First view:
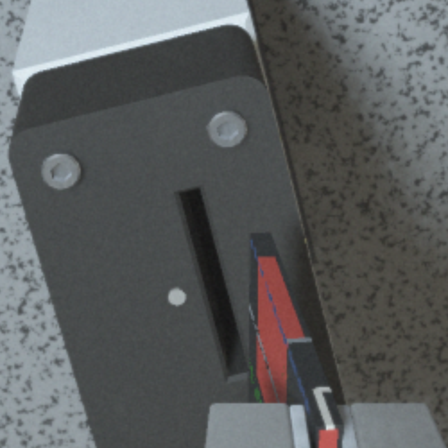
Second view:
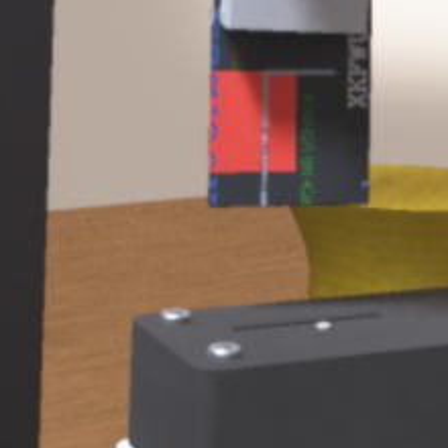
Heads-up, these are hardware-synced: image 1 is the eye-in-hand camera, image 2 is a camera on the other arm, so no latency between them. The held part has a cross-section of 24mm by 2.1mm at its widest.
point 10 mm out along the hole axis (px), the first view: x=221, y=334
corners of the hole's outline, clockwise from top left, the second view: x=230, y=325, x=379, y=310, x=386, y=314, x=236, y=329
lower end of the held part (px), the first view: x=258, y=340
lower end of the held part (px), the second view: x=289, y=205

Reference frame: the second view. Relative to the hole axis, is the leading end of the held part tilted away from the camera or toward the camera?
toward

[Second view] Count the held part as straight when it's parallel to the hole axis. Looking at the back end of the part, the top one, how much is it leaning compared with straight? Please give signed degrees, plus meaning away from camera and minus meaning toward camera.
+3°

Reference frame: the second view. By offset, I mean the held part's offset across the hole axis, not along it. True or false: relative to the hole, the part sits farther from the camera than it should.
True

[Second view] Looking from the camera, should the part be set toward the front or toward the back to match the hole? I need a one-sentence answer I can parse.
It should be set toward the front.

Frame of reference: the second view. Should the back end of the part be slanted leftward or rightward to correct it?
It should be slanted rightward.

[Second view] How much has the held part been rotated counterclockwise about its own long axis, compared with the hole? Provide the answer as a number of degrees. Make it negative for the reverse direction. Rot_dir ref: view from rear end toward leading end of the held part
-14
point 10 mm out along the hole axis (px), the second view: x=313, y=253

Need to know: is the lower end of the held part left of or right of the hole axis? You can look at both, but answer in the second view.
left

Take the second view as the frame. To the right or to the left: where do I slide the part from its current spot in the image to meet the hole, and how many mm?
To the right, 4 mm
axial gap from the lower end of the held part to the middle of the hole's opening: 17 mm
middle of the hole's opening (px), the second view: x=310, y=319
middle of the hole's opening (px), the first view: x=215, y=286
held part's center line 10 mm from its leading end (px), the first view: x=276, y=397
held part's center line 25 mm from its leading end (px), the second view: x=292, y=38
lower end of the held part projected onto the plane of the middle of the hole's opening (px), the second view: x=284, y=314
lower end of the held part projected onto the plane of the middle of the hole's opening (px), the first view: x=244, y=259
